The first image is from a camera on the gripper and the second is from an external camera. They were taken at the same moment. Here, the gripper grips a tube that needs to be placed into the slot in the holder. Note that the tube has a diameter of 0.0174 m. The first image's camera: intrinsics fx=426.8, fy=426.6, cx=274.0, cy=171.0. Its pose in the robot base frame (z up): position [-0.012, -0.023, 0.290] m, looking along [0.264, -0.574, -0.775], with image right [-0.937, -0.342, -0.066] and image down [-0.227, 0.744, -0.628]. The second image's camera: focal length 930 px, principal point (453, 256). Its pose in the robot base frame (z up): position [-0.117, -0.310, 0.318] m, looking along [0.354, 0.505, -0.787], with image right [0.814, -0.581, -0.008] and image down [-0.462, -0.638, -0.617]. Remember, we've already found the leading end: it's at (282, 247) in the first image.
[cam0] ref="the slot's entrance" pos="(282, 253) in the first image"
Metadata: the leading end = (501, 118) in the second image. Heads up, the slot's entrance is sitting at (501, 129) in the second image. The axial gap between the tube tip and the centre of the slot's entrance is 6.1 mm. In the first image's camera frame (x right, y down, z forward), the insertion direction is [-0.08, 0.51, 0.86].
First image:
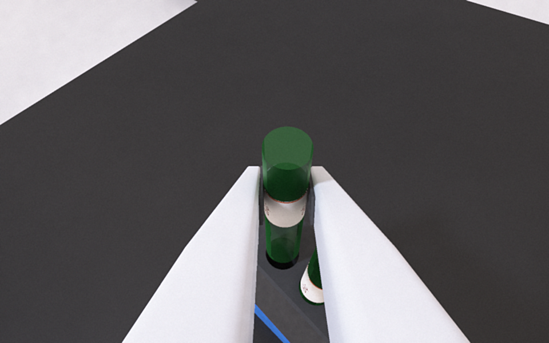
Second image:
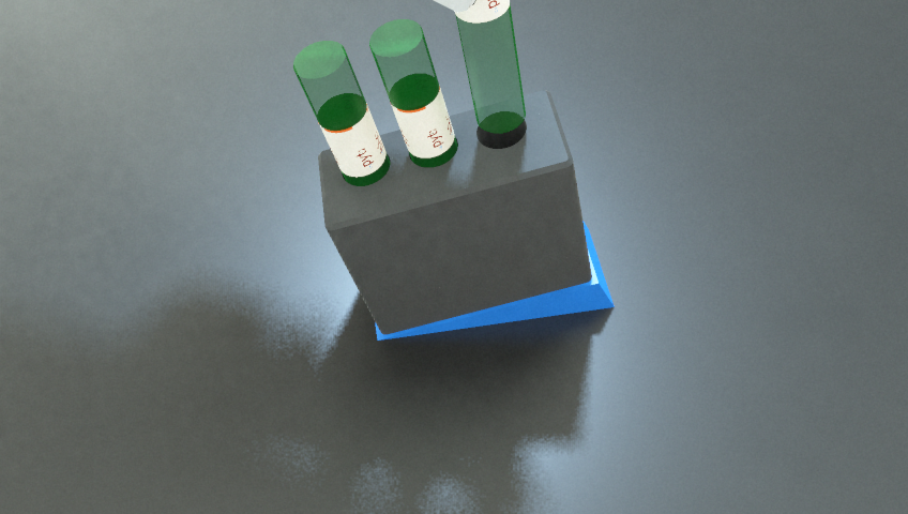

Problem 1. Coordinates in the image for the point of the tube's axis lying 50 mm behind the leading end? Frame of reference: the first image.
(284, 205)
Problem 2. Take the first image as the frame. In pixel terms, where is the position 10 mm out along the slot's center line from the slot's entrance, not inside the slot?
(284, 246)
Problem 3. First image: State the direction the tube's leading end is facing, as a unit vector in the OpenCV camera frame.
[0.00, 0.51, 0.86]
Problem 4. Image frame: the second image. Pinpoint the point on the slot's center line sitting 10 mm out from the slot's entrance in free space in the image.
(496, 110)
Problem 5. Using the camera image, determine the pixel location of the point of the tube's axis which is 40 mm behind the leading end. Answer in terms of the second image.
(485, 24)
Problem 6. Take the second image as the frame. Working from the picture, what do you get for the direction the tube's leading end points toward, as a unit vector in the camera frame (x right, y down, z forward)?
[0.17, 0.63, 0.76]
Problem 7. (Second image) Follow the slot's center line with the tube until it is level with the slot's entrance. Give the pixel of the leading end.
(504, 130)
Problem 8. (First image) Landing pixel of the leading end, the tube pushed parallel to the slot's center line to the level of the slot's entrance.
(281, 251)
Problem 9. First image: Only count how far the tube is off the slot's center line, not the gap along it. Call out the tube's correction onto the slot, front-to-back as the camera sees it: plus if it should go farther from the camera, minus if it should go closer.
-1 mm
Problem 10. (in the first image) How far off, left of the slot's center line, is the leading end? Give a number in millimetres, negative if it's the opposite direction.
1
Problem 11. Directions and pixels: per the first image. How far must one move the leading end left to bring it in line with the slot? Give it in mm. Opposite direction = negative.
-1
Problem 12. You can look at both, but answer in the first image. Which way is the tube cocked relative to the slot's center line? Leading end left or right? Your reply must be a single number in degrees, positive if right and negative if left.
4.2
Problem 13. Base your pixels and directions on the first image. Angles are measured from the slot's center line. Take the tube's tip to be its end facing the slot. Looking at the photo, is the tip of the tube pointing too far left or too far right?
It's pointing too far right.
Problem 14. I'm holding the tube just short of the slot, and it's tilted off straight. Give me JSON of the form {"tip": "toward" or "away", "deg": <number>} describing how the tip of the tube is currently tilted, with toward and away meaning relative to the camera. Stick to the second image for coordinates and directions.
{"tip": "toward", "deg": 3.2}
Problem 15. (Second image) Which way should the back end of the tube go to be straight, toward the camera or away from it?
Toward the camera, by 3.2°.
